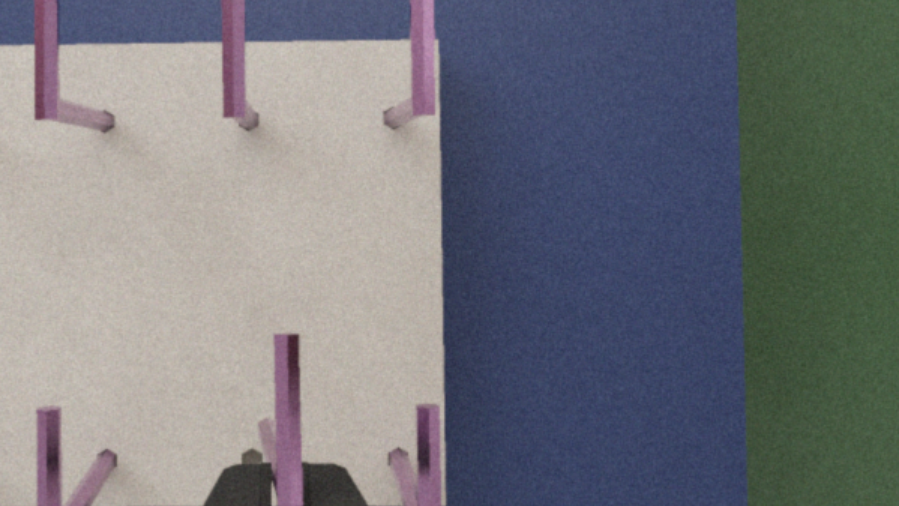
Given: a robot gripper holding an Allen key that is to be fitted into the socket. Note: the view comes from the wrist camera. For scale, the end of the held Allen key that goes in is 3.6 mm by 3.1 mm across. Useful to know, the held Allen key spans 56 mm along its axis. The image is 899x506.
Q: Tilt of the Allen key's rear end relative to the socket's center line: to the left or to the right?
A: right

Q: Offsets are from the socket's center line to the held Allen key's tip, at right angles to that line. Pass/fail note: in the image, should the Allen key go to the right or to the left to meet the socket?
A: To the left

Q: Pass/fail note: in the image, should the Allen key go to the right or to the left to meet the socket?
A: To the left

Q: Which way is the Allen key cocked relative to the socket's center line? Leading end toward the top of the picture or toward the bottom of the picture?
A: down

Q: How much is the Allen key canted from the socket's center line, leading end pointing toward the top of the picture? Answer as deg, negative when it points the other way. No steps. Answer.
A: -4.1
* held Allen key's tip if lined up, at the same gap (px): (249, 475)
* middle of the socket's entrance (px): (252, 459)

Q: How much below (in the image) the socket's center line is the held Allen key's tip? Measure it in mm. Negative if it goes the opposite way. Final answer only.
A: -7.9

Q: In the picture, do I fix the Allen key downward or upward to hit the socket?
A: Fix it downward in the picture.
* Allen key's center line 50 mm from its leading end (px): (287, 484)
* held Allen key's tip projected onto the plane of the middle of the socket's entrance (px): (268, 414)

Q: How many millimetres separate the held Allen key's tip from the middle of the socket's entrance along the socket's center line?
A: Hard to tell when looking along the axis: about 0 to 19 mm. A look from the side would help.
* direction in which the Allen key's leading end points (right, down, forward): [-0.05, 0.10, 0.99]
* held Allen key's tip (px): (266, 427)
